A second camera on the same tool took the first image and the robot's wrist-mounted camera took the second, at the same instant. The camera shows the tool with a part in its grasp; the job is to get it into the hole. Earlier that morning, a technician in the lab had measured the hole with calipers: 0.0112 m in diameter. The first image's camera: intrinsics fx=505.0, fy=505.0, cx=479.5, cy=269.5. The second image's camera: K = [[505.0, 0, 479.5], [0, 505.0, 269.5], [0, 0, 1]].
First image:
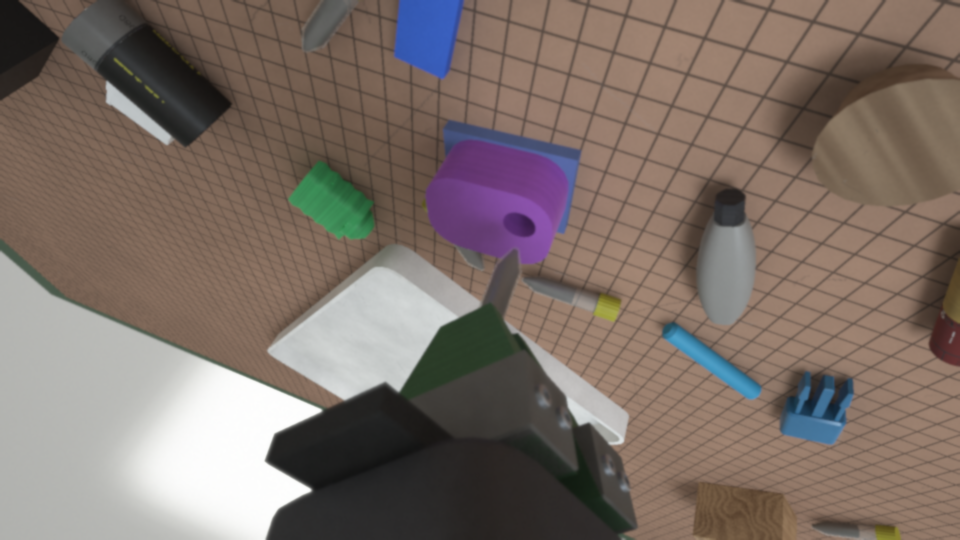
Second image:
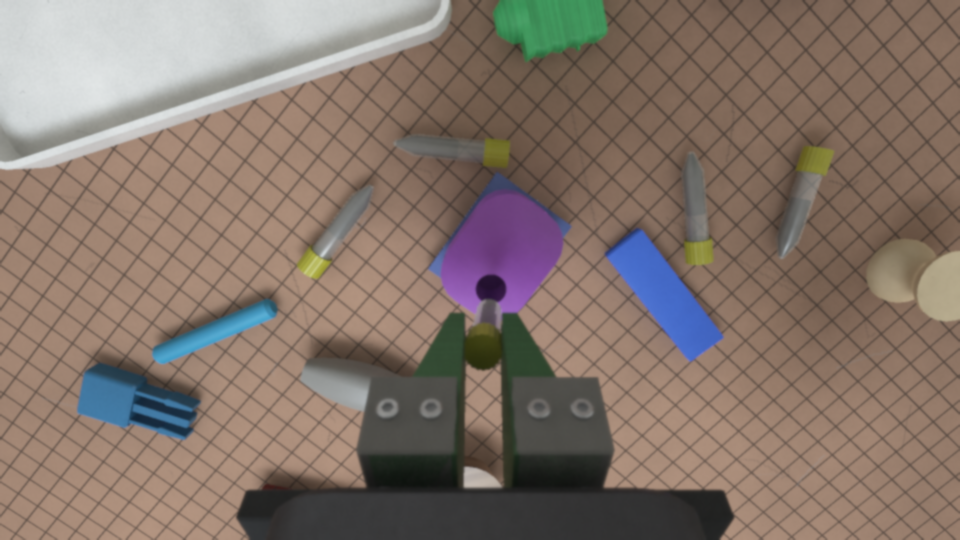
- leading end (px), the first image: (515, 248)
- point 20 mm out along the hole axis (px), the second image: (492, 306)
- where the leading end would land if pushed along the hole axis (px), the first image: (526, 225)

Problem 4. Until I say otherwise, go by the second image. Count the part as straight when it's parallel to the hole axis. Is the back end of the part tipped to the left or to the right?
left
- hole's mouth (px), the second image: (491, 289)

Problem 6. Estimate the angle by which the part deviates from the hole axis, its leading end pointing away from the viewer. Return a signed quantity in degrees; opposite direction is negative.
1

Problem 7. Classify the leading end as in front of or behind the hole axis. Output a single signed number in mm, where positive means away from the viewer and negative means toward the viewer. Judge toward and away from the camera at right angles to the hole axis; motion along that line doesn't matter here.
2.4
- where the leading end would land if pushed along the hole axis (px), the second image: (489, 295)
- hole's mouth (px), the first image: (519, 225)
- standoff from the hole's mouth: 10.5 mm
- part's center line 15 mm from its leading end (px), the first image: (500, 288)
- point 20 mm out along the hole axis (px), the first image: (498, 271)
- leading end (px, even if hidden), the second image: (489, 304)
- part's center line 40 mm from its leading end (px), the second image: (483, 348)
